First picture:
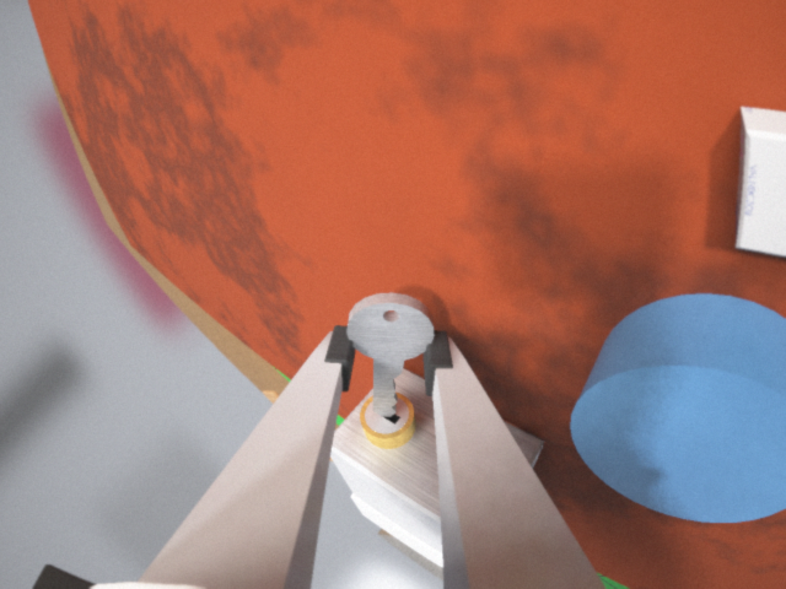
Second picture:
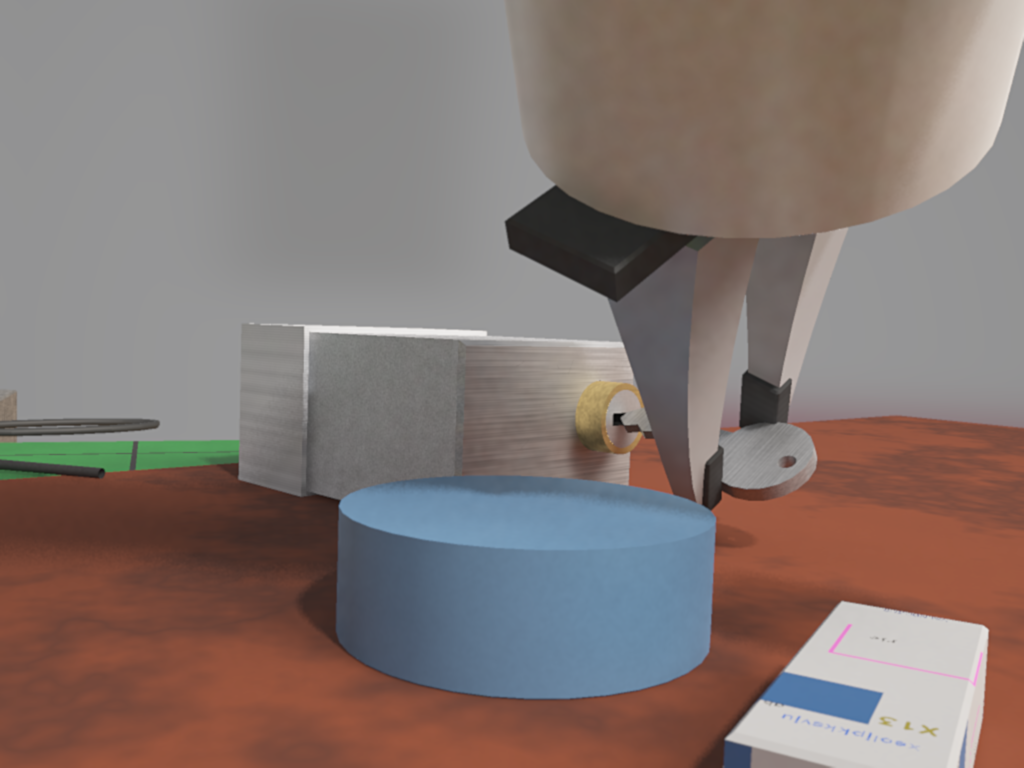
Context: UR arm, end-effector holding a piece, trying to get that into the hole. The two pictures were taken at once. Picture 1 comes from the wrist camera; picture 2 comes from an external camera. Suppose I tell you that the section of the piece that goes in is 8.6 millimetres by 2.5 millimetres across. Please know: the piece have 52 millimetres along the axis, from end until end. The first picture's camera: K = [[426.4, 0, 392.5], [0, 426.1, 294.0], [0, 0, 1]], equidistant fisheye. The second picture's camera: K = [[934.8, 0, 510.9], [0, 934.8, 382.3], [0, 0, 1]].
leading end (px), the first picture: (386, 413)
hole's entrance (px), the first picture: (386, 414)
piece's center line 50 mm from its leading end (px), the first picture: (391, 305)
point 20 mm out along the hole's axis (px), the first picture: (377, 381)
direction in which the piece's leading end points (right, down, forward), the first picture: [-0.04, 0.73, 0.68]
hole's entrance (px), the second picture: (623, 418)
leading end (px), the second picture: (625, 419)
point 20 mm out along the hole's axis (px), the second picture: (691, 426)
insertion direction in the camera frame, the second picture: [-0.71, -0.07, 0.70]
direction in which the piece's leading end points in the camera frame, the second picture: [-0.63, -0.19, 0.76]
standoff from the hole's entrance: 0 mm
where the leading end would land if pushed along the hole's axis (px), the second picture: (624, 418)
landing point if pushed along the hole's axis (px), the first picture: (386, 414)
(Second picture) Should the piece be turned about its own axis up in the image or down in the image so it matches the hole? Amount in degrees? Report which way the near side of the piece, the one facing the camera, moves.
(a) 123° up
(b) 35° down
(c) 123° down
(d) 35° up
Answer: d
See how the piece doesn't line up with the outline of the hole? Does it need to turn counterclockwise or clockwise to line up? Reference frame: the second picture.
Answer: clockwise
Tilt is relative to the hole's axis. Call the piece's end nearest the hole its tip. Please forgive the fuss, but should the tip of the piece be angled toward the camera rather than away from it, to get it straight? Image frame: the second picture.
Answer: Yes
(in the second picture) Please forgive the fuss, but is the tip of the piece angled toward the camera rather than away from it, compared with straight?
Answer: No
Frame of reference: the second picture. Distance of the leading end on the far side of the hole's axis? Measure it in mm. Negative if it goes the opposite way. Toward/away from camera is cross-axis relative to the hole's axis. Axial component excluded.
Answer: 0
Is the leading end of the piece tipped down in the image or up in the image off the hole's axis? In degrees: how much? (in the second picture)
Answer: up, 7°
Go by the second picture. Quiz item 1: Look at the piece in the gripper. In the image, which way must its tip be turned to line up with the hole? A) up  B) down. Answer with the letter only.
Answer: B
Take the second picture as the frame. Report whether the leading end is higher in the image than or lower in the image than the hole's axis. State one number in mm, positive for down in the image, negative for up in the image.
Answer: 0
